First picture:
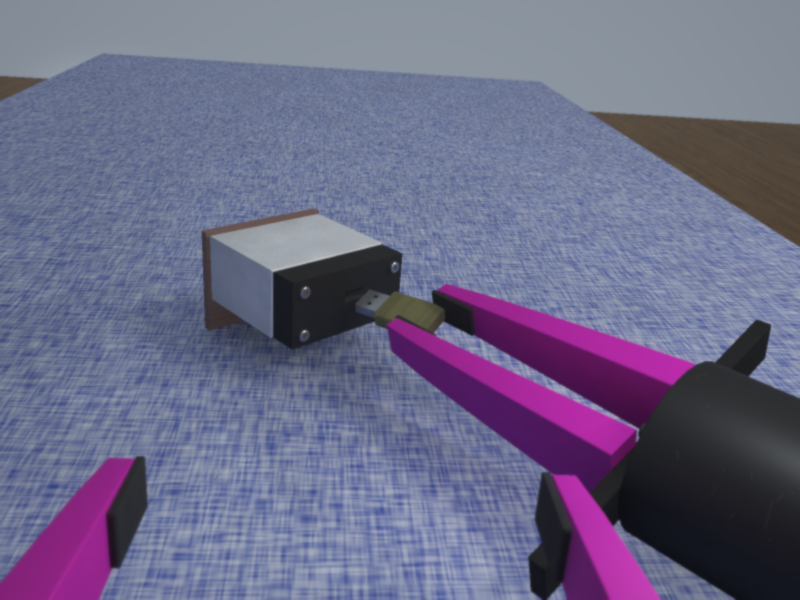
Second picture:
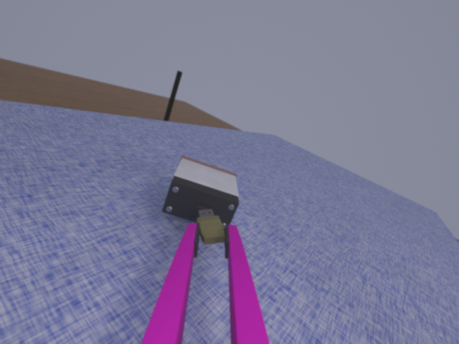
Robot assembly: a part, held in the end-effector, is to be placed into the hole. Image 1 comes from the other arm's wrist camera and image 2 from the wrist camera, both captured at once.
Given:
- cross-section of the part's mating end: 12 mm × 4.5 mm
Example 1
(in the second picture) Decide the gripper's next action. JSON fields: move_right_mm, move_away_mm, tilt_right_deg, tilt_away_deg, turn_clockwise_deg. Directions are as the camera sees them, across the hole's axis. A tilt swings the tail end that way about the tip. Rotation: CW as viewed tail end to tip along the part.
{"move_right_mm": -0.3, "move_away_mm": -2.1, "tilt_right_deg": -15, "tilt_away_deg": -3, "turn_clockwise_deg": 17}

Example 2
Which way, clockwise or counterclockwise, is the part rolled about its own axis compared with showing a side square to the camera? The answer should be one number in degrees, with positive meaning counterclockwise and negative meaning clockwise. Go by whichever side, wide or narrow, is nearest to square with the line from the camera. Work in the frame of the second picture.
-17
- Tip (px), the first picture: [362, 300]
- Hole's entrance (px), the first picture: [356, 294]
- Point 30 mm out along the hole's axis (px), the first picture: [402, 318]
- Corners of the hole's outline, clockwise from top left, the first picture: [345, 292], [367, 285], [366, 296], [345, 302]
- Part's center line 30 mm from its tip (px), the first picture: [420, 319]
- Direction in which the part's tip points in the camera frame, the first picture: [-0.85, -0.27, 0.45]
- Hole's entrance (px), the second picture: [205, 207]
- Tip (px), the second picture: [205, 211]
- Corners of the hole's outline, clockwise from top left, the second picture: [199, 202], [212, 207], [210, 211], [197, 207]
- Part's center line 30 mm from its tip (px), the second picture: [212, 233]
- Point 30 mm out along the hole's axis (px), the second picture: [202, 226]
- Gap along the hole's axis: 3 mm
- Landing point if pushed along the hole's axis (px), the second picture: [205, 209]
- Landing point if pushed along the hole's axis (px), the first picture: [357, 297]

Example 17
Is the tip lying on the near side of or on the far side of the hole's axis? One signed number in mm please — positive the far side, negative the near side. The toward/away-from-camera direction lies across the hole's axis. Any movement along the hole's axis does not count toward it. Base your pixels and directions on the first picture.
2
